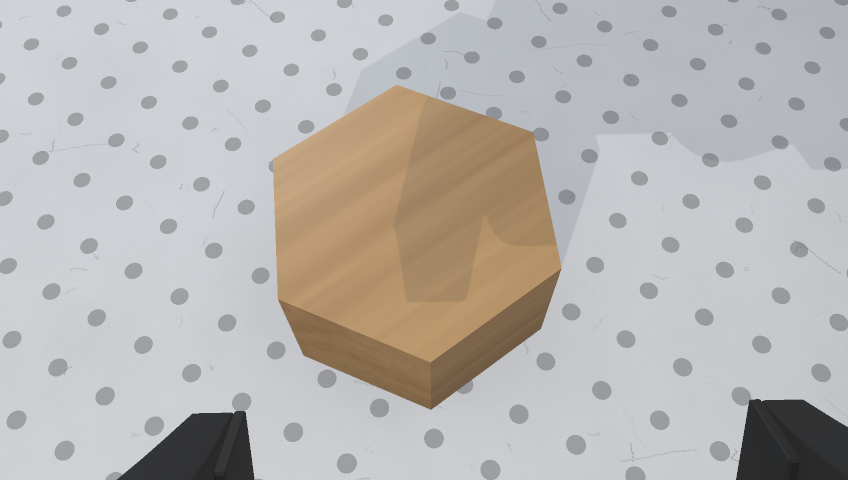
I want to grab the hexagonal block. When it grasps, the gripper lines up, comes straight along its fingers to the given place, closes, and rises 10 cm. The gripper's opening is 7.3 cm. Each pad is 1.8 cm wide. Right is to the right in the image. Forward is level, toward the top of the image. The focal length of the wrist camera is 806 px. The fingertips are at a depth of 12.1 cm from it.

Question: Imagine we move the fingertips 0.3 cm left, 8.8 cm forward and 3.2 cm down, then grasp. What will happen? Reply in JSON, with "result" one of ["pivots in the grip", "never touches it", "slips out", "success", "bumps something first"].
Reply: {"result": "never touches it"}

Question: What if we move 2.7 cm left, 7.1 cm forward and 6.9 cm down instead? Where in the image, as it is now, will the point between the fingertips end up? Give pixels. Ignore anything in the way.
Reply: (367, 237)

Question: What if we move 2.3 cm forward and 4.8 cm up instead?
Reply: (518, 144)
